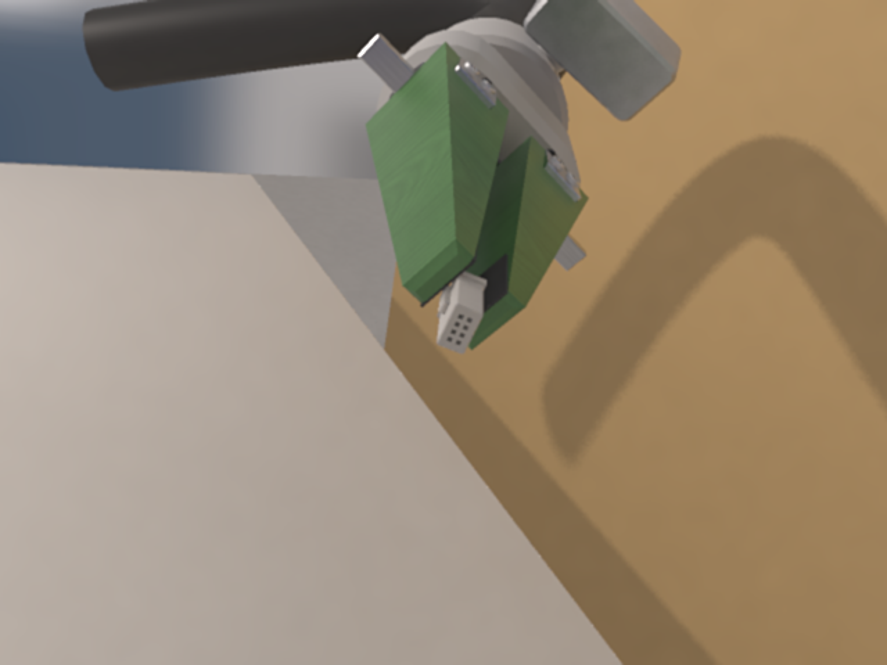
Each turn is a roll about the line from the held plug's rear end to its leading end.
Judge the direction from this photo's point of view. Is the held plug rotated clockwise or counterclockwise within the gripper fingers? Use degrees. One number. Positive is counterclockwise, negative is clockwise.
23
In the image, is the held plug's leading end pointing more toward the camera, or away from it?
toward
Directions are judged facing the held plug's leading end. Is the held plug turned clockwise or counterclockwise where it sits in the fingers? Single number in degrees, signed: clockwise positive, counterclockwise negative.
-23
